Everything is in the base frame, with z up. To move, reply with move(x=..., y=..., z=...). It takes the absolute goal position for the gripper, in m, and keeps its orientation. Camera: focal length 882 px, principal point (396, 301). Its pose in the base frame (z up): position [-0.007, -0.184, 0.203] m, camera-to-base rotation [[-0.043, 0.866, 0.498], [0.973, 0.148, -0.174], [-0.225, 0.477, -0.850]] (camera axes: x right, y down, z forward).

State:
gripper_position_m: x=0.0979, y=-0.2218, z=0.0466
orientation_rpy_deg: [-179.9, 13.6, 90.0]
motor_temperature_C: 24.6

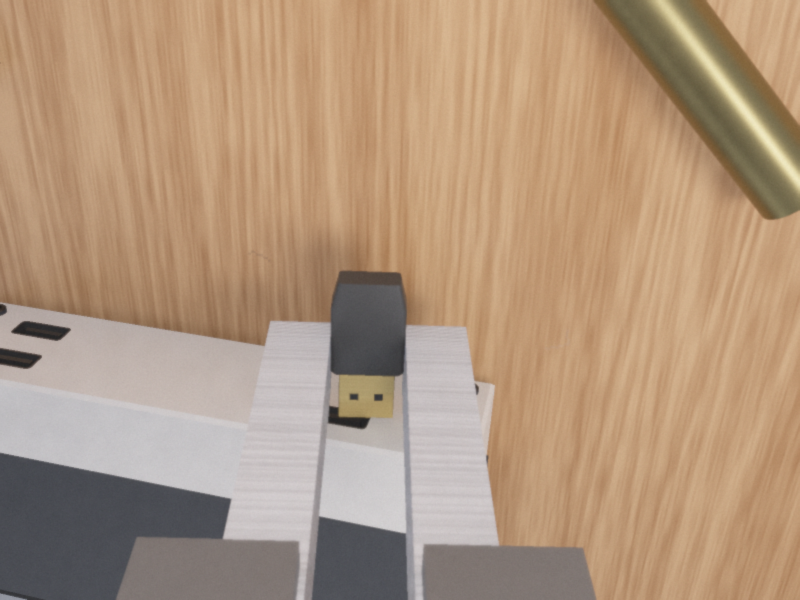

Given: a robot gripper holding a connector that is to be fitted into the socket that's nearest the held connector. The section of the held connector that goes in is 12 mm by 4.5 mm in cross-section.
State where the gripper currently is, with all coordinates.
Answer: x=0.0979, y=-0.2218, z=0.0466

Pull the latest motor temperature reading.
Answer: 24.6 C

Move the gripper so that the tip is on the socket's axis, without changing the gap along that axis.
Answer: move(x=0.0979, y=-0.2274, z=0.0484)
